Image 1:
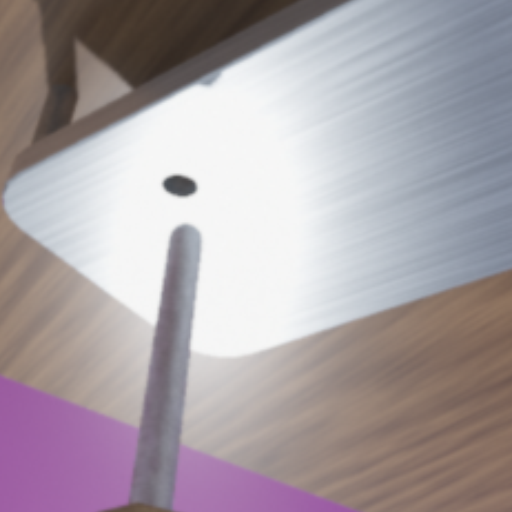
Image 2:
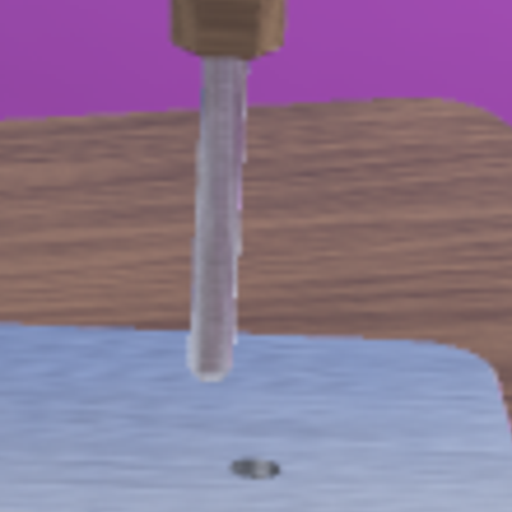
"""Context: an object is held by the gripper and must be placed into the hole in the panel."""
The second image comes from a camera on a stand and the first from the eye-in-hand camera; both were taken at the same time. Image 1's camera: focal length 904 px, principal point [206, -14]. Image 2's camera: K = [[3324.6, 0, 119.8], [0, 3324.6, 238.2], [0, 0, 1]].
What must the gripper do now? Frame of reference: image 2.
Move the object 4.9 mm to the right and 2.6 mm away from the viewer. Then push it straight in.
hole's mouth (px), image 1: [179, 186]
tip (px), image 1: [187, 226]
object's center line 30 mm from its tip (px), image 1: [153, 483]
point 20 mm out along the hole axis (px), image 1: [158, 320]
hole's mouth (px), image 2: [255, 468]
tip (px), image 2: [209, 381]
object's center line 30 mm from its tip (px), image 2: [224, 84]
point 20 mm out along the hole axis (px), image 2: [265, 278]
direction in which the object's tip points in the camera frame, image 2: [-0.04, 0.95, 0.30]
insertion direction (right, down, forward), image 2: [-0.04, 0.95, 0.32]
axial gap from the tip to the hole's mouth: 10.0 mm
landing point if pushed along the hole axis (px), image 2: [204, 475]
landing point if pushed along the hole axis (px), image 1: [196, 163]
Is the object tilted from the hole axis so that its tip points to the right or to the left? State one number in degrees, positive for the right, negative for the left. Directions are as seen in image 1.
-0.5
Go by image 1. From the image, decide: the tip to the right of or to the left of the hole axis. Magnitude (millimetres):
right, 1.8 mm
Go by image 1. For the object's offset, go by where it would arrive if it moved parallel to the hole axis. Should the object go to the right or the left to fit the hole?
It should go to the left.
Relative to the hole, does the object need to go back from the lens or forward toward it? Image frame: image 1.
Back from the lens, 5.3 mm.
